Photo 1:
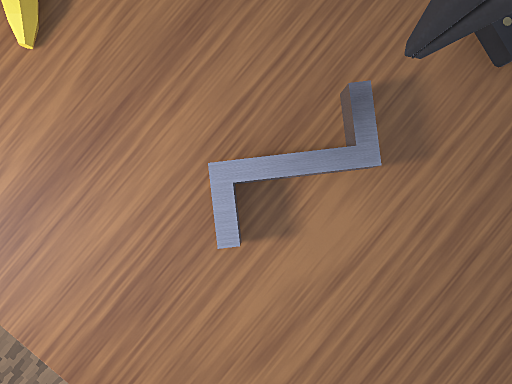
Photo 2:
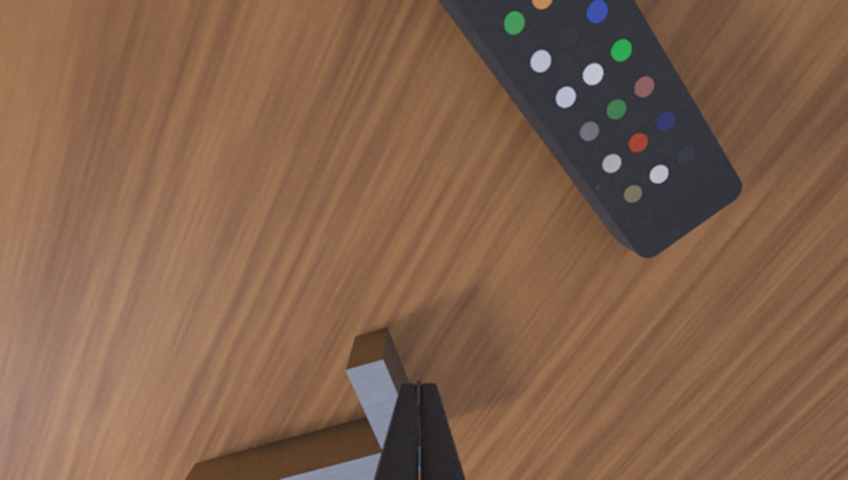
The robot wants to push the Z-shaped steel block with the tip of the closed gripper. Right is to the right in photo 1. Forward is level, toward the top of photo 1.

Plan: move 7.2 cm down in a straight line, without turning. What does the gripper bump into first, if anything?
The table
